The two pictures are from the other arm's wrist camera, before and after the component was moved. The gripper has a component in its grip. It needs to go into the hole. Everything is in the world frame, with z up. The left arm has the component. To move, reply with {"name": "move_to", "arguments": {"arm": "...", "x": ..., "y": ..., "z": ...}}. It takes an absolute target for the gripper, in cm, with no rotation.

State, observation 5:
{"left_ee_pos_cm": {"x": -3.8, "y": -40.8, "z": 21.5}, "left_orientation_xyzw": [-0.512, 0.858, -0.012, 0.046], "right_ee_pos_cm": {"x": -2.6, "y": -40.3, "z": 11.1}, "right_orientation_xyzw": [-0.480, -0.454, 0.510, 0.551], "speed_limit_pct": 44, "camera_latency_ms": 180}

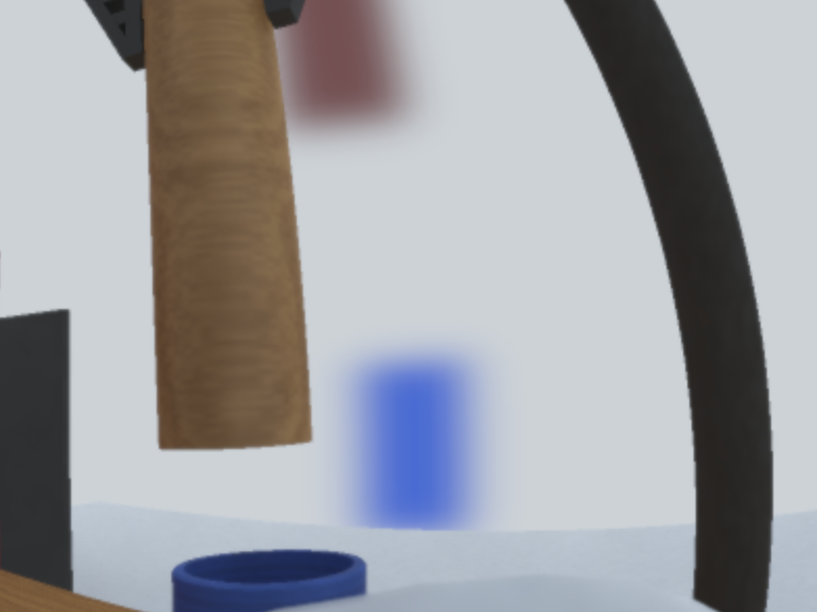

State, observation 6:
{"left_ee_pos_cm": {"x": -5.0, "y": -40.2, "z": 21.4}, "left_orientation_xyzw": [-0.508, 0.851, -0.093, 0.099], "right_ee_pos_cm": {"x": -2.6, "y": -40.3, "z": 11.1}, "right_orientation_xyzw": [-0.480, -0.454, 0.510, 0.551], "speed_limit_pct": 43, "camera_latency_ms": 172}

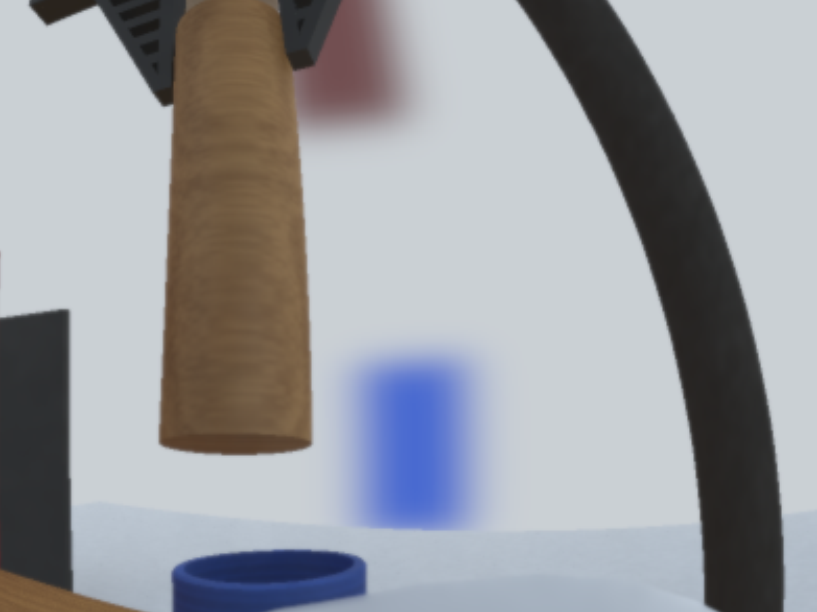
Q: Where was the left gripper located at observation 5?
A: {"x": -3.8, "y": -40.8, "z": 21.5}

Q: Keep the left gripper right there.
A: {"name": "move_to", "arguments": {"arm": "left", "x": -5.0, "y": -40.2, "z": 21.4}}
